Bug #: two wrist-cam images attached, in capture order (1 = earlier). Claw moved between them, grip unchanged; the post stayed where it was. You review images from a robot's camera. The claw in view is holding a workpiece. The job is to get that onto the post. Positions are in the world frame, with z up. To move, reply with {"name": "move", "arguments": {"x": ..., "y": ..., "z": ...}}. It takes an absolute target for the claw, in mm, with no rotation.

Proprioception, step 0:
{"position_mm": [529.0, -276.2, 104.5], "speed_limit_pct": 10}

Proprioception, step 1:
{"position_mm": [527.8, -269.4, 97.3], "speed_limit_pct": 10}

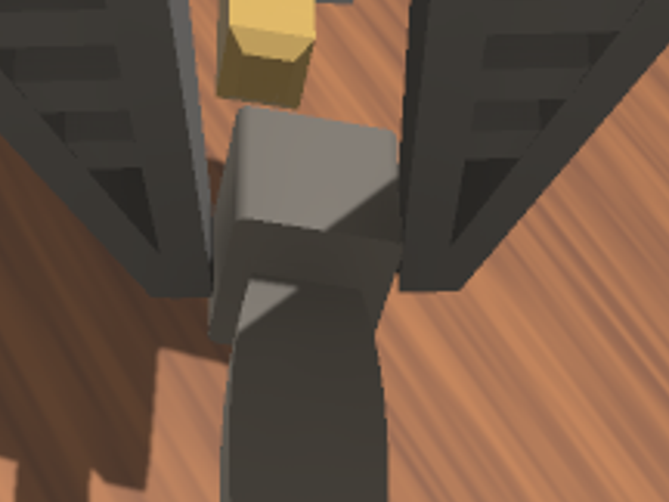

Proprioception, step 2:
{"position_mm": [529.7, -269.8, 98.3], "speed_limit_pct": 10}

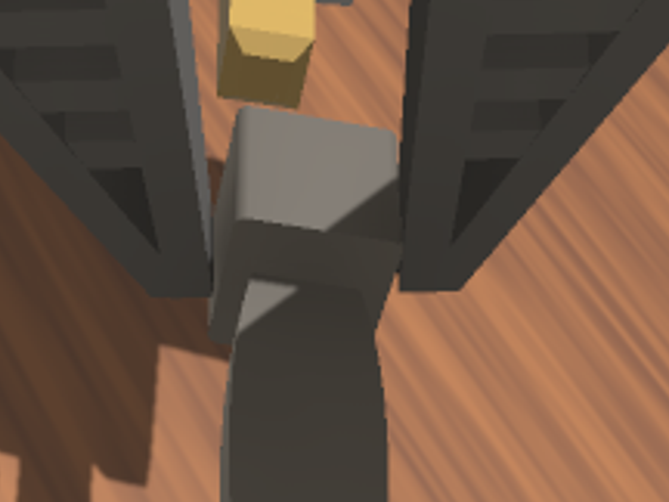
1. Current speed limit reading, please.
10%
